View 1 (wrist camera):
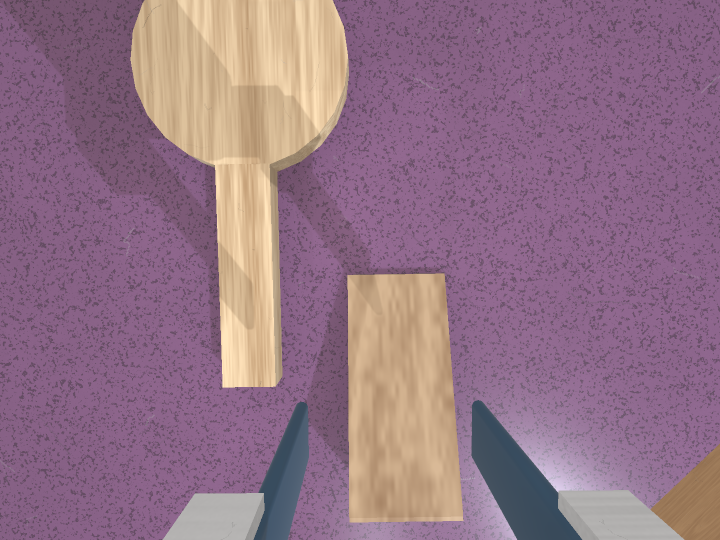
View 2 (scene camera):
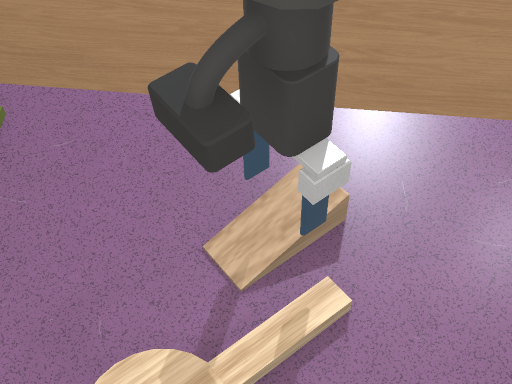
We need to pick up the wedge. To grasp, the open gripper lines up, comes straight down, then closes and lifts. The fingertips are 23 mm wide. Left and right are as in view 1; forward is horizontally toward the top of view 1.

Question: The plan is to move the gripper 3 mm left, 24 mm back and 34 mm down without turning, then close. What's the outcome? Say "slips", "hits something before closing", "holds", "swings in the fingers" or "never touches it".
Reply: hits something before closing

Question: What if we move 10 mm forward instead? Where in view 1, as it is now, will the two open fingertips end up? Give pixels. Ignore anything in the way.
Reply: [308, 404] and [471, 403]

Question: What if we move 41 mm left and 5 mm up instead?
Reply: [190, 438] and [358, 436]

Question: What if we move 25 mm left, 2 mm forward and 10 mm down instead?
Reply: [249, 412] and [399, 411]

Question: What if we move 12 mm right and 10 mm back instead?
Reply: [341, 456] and [502, 455]
